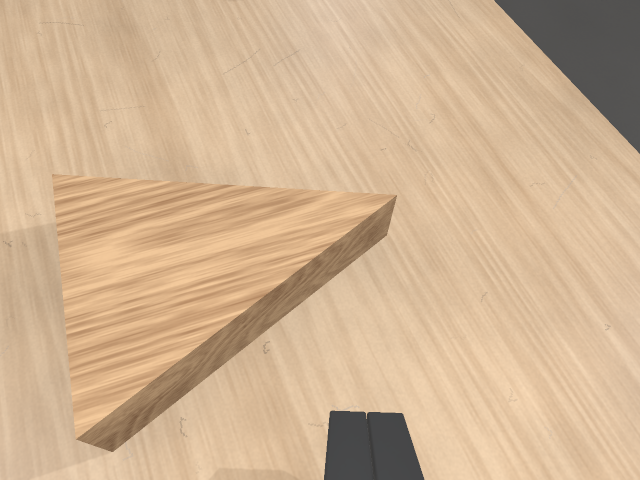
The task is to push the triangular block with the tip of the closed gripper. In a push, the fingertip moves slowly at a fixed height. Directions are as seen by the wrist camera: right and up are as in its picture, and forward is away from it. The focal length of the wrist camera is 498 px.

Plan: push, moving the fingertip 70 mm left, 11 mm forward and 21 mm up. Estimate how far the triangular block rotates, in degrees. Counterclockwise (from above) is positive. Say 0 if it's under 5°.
-38

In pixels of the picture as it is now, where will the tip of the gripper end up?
[53, 344]
